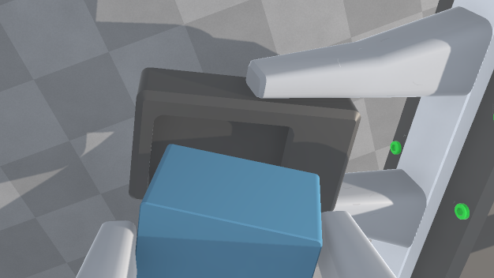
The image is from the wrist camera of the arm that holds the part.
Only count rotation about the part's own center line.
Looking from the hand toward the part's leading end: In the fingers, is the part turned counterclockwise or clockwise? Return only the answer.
clockwise
